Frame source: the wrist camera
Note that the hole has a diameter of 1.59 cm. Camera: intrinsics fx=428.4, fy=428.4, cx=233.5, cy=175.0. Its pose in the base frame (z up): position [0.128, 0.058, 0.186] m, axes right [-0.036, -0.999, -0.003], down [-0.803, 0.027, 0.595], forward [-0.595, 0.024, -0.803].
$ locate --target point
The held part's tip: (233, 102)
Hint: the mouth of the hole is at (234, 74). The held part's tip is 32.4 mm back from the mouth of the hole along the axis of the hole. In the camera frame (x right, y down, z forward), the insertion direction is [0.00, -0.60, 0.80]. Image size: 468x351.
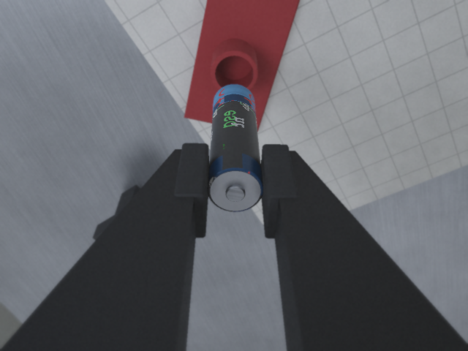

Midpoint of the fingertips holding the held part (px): (235, 163)
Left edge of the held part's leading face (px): (213, 102)
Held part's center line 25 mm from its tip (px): (234, 140)
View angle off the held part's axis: 26°
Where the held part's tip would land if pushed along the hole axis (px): (234, 66)
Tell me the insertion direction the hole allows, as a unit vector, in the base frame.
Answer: [0.00, 0.00, -1.00]
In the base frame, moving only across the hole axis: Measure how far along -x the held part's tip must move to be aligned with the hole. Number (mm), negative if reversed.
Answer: 3
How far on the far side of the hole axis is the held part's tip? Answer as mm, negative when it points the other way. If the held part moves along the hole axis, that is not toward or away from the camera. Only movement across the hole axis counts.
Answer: -3
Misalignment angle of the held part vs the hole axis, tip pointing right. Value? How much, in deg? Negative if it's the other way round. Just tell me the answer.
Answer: -1
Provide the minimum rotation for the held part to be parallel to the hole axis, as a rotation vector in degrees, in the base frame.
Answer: [-1, -1, 0]
